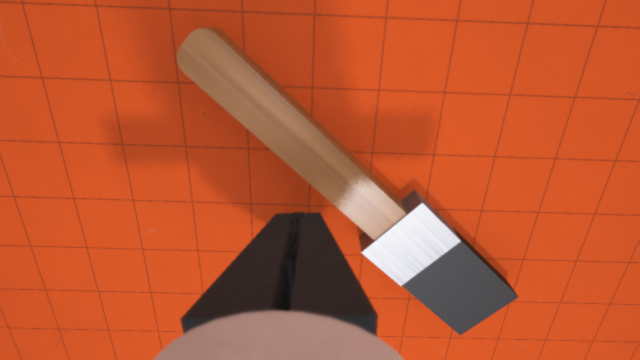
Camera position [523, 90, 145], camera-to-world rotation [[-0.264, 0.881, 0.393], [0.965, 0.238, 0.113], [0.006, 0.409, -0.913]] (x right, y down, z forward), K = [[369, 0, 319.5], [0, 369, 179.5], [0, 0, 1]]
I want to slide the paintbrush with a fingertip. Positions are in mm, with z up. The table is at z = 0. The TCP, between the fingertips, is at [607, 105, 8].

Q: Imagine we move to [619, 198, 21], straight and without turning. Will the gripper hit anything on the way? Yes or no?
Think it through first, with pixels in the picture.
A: Path of the gripper's tip: [299, 229] to [496, 314]
Height above the table: 8 mm to 21 mm
After 19 mm, a finger hits the paintbrush at [361, 252].
Answer: Yes
